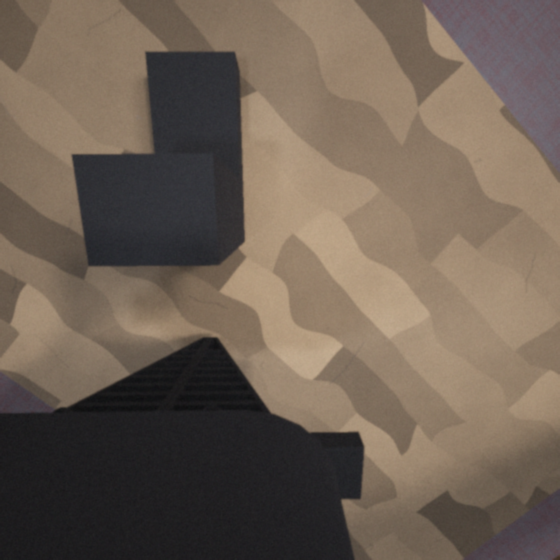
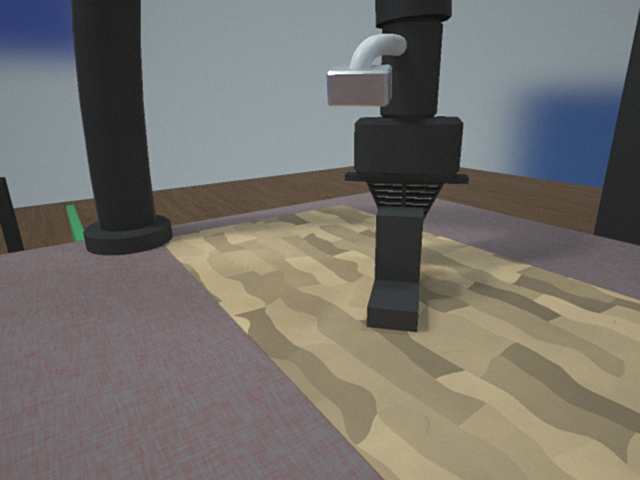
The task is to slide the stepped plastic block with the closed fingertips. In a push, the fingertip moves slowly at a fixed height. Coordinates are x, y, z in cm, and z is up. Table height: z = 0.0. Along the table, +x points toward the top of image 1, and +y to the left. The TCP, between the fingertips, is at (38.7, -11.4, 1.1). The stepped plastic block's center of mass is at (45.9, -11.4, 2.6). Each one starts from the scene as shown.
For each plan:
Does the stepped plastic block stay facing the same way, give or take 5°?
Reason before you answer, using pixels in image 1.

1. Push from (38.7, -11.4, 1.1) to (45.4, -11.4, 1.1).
Center of mass: (191, 185)
Path: (210, 344) to (201, 201)
The line of the push goes through the center of mass.
That leaves almost no lever to turn it.
Answer: Yes.

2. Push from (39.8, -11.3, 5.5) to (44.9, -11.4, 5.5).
Center of mass: (191, 185)
Path: (177, 371) to (165, 213)
The line of the push goes through the center of mass.
That leaves almost no lever to turn it.
Answer: Yes.

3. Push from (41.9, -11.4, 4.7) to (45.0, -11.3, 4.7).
Center of mass: (191, 185)
Path: (180, 302) to (173, 208)
Looking along the push, its line passes 0.1 cm left of the center of mass.
That leaves almost no lever to turn it.
Answer: Yes.
